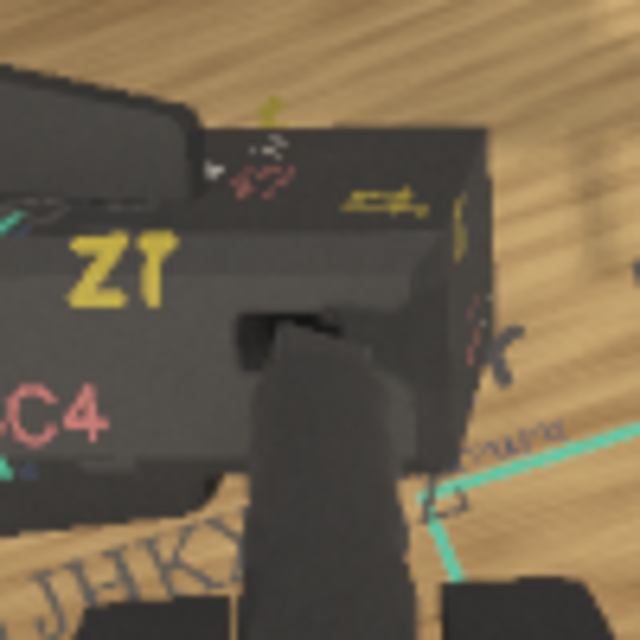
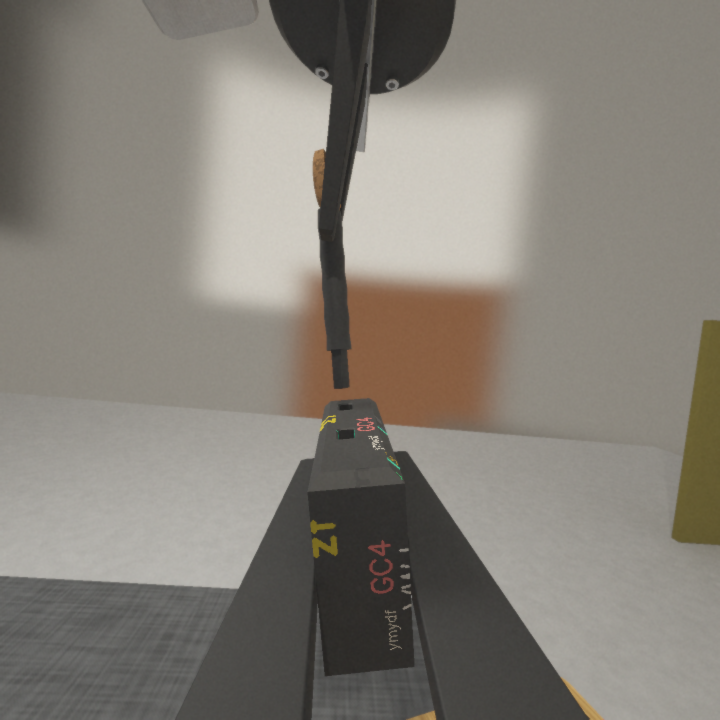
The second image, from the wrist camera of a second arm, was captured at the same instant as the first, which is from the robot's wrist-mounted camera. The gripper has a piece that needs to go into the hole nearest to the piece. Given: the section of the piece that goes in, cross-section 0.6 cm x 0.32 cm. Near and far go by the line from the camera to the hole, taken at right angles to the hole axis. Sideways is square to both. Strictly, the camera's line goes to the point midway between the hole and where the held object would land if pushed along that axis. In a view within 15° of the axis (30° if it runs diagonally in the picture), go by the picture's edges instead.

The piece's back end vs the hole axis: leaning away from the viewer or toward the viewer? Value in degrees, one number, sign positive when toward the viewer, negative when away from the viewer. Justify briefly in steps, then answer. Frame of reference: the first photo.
Tip at (318, 356)
30 mm back along its center line: (324, 528)
If it were straight, that would be at (226, 531)
The difference has a component of 47.5 px toward the viewer
At about 18.61 px/mm, that's 47.5 / 18.61 = 2.6 mm
Its back end leans asin(2.6 / 30) = 5° that way, so its tip points away from the viewer
Answer: +5
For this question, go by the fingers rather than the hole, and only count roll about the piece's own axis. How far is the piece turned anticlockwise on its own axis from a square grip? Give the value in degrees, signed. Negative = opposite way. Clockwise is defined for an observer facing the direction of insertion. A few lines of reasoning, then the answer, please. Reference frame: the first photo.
Across its tip, its midline runs from (272, 342) to (363, 370)
Square in the fingers, that would run from (270, 358) to (365, 354)
So it's rolled about 20° clockwise
Answer: -20
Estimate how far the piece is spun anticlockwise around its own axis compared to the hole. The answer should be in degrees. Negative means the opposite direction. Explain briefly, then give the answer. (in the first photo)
Across its tip, its midline runs from (272, 342) to (363, 370)
Matched to the hole, that would run from (270, 358) to (365, 354)
So it's rolled about 20° clockwise
Answer: -20
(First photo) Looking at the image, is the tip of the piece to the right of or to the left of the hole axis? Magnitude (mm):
right, 2.1 mm
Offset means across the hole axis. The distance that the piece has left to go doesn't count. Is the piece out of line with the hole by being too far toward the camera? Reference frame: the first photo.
Yes
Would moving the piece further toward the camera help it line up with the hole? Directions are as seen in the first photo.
No
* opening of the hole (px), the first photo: (288, 344)
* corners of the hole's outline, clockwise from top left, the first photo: (235, 314), (338, 314), (340, 373), (238, 374)
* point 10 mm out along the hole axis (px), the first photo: (261, 391)
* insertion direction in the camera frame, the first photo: [0.13, -0.14, 0.98]
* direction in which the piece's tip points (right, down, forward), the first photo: [-0.04, -0.13, 0.99]
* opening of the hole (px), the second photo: (345, 406)
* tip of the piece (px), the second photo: (342, 388)
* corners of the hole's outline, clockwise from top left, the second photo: (339, 404), (352, 403), (352, 409), (338, 410)
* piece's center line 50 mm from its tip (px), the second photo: (330, 227)
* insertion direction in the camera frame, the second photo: [0.07, 0.99, 0.14]
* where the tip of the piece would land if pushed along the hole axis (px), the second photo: (343, 404)
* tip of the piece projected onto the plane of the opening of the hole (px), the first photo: (329, 333)
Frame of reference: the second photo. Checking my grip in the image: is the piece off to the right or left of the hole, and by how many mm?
Left, 0.7 mm
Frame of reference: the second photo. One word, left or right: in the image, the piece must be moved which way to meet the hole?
right
